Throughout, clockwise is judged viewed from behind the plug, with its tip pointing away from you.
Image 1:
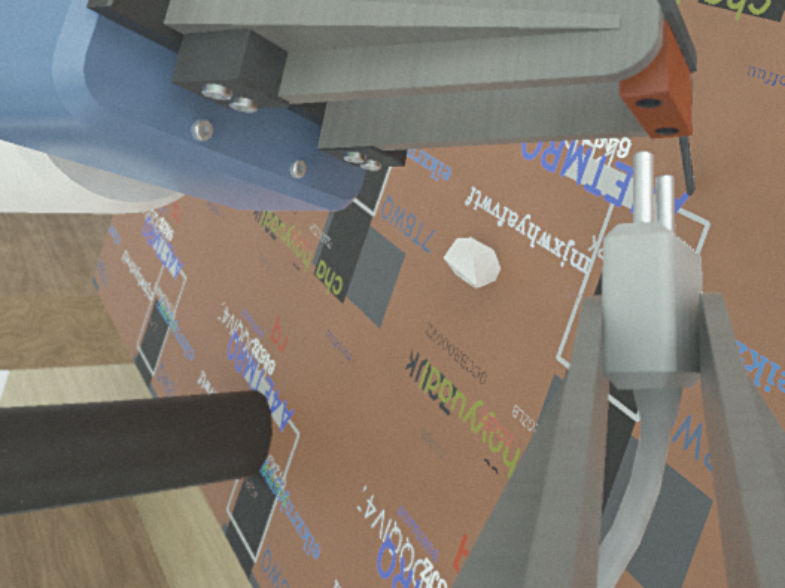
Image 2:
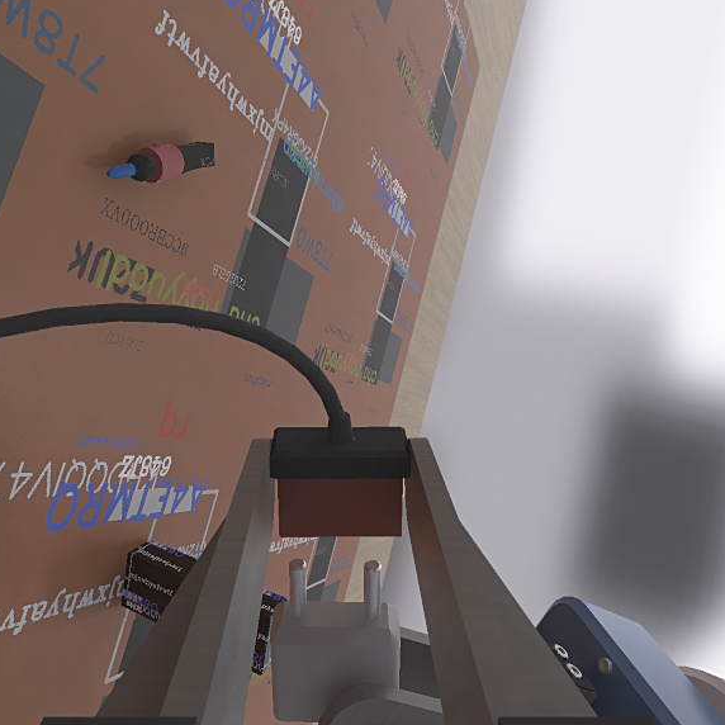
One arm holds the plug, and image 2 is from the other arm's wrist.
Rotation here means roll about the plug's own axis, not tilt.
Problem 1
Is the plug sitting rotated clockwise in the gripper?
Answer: no
